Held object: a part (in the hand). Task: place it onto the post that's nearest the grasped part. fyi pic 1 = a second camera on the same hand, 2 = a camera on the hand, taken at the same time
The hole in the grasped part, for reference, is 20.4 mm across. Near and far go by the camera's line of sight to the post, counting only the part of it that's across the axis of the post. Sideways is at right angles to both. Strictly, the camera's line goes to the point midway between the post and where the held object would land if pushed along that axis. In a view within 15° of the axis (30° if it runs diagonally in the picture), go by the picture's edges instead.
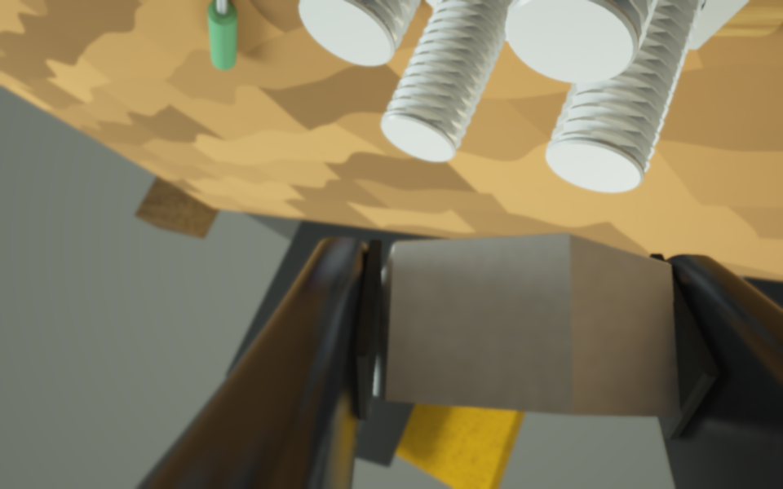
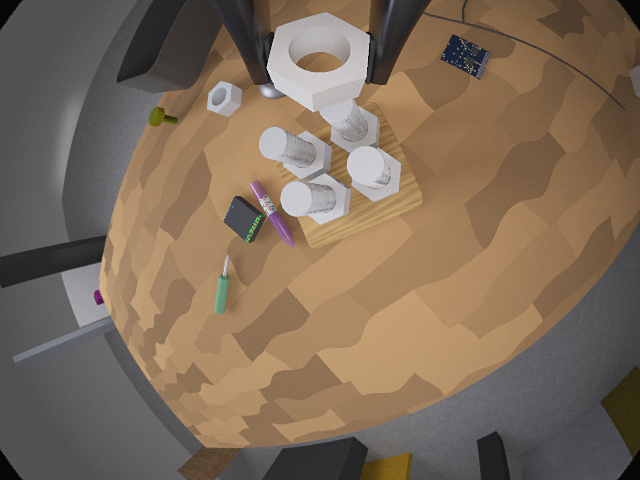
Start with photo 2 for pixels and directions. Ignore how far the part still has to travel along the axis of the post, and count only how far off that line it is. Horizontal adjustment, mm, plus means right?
-3.5 mm
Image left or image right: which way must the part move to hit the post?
Image left
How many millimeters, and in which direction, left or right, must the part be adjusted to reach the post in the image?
3.5 mm, left
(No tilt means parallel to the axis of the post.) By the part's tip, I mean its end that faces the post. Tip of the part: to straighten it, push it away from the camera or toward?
Toward
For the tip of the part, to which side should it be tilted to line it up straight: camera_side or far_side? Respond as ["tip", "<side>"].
["tip", "camera_side"]
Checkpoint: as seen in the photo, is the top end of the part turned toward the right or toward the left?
right
